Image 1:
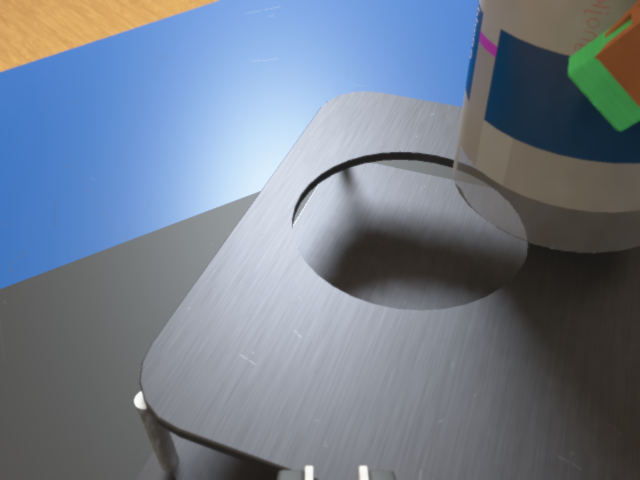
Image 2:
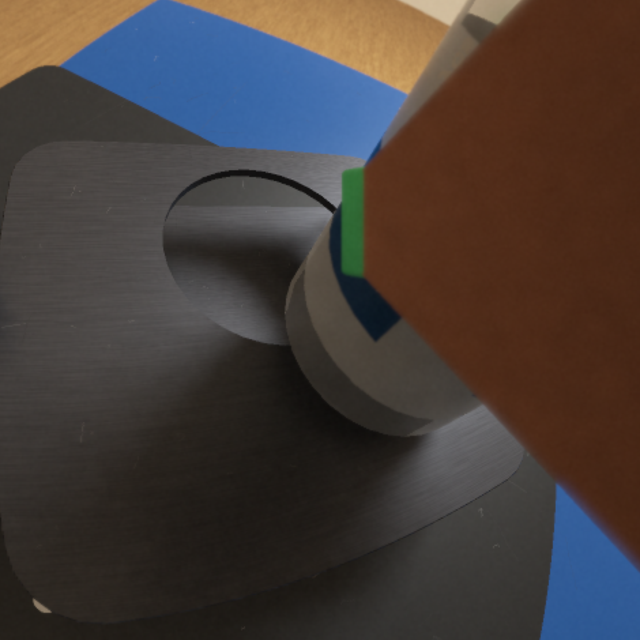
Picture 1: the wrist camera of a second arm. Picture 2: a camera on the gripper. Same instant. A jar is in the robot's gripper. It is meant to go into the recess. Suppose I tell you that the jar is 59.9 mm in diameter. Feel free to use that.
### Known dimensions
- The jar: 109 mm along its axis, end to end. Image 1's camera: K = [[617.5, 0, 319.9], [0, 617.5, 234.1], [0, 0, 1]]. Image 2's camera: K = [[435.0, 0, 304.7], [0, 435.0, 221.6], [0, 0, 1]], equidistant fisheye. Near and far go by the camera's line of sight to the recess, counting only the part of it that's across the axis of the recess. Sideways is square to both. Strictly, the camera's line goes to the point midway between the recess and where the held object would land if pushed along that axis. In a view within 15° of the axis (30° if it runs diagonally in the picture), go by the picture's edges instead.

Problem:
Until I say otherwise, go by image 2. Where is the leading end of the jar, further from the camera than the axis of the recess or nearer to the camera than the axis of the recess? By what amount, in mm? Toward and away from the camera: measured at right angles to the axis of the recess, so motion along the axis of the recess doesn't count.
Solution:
9.0 mm nearer

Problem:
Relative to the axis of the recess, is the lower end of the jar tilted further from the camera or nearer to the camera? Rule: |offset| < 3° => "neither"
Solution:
neither

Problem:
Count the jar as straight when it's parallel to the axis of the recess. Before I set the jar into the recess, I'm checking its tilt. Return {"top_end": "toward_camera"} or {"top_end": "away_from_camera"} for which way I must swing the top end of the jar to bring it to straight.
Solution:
{"top_end": "toward_camera"}
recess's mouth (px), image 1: (408, 220)
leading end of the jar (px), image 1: (559, 185)
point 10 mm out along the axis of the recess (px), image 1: (411, 192)
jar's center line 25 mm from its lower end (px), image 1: (582, 107)
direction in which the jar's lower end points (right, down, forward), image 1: [0.01, 0.75, 0.66]
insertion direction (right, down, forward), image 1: [0.02, 0.73, 0.68]
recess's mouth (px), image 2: (272, 245)
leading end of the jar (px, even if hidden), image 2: (385, 334)
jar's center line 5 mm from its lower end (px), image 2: (394, 325)
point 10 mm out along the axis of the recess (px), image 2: (282, 224)
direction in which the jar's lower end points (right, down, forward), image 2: [-0.38, 0.65, 0.66]
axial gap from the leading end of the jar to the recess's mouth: 7.6 mm
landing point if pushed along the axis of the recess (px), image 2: (372, 346)
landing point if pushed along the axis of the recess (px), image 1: (552, 206)
